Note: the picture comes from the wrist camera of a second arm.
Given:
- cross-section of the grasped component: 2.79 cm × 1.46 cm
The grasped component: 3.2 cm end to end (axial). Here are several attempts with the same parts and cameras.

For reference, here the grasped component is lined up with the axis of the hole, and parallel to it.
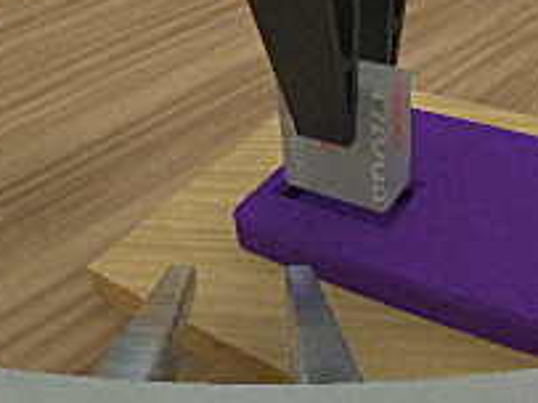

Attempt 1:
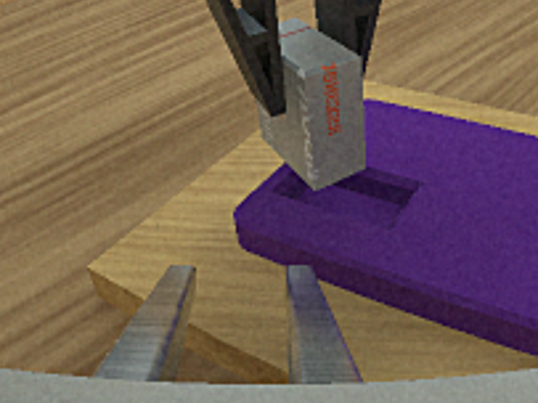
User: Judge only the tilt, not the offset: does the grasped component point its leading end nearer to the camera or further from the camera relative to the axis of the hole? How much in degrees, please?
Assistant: further, 3°
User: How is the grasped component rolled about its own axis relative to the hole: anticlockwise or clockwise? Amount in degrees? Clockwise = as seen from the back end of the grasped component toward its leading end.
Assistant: clockwise, 28°
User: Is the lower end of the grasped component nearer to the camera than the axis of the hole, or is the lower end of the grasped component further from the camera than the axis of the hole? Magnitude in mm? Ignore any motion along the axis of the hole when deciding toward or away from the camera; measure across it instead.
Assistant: further, 6 mm
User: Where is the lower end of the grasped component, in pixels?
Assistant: (311,154)
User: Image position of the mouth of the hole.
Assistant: (347,187)

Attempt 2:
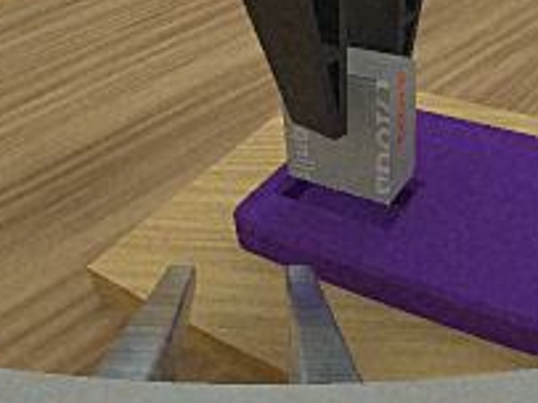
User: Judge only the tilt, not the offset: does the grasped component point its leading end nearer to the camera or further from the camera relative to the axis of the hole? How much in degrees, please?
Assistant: 0°
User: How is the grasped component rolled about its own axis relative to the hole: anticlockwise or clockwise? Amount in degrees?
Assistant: 0°
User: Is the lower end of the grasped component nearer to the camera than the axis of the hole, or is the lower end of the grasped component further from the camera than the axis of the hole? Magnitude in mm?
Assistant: nearer, 1 mm
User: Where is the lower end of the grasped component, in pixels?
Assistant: (351,176)
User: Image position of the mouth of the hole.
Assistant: (347,187)

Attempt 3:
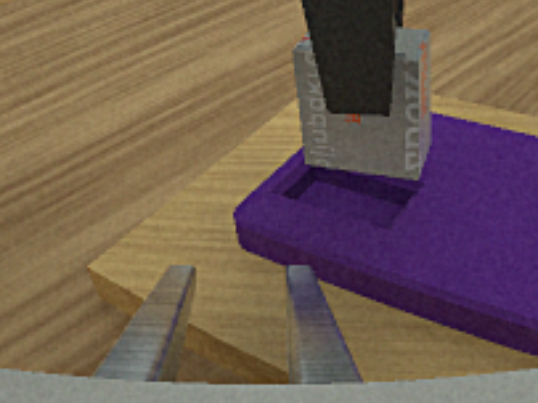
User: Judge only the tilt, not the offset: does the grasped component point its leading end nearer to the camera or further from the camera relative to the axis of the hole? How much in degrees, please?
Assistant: further, 2°
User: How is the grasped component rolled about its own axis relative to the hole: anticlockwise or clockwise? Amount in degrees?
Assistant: anticlockwise, 11°
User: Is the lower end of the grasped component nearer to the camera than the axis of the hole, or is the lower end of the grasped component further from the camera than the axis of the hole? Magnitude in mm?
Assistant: nearer, 1 mm
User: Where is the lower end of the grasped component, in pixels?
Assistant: (368,157)
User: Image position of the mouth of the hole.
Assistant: (347,187)

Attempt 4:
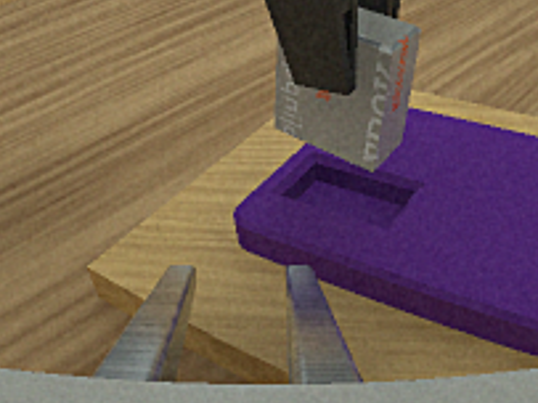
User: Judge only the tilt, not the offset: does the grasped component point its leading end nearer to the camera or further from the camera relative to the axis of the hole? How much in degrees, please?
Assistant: further, 5°
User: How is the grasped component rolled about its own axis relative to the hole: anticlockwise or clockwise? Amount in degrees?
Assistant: clockwise, 2°
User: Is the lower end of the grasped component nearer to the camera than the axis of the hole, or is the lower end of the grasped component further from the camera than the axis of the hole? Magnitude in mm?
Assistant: further, 1 mm
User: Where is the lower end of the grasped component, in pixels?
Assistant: (337,137)
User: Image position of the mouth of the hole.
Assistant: (347,187)

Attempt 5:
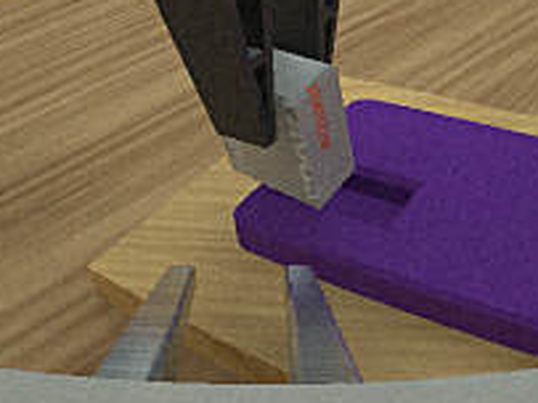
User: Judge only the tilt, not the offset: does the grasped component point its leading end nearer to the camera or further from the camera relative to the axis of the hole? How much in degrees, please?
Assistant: further, 10°
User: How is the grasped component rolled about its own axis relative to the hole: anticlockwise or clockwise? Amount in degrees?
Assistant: clockwise, 7°
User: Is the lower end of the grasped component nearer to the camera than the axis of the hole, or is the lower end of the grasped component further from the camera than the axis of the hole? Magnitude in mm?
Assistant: nearer, 1 mm
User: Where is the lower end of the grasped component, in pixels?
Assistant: (293,171)
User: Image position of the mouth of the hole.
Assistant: (347,187)

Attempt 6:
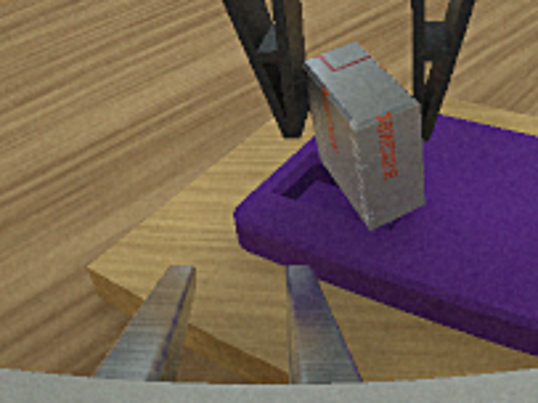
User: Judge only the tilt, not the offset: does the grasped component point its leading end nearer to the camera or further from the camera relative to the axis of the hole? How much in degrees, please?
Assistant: further, 10°
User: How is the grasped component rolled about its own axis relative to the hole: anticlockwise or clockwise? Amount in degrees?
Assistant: clockwise, 36°
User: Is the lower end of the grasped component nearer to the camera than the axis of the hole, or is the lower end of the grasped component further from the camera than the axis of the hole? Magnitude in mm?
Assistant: nearer, 4 mm
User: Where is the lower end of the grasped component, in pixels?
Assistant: (370,183)
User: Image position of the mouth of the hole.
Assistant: (347,187)

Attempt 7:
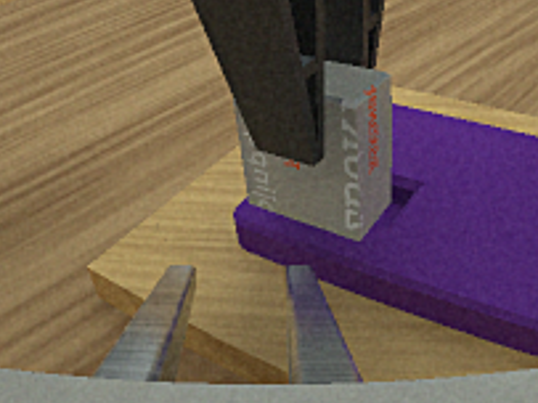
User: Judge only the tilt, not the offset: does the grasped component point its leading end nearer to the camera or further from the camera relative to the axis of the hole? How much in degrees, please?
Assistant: 0°
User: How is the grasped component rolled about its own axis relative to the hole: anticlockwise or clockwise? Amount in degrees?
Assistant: 0°
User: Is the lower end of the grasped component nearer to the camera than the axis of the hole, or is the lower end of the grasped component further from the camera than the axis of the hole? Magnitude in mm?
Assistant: nearer, 20 mm
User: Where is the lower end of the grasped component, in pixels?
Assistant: (319,206)
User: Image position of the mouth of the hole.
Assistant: (347,187)
